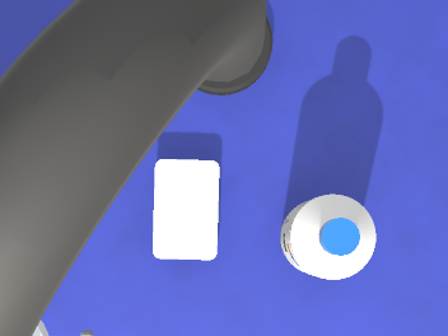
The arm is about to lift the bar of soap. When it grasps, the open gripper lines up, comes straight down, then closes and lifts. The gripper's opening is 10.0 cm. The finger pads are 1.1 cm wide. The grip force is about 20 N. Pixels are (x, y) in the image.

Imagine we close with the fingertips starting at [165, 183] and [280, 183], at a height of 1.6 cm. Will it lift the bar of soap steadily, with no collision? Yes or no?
No
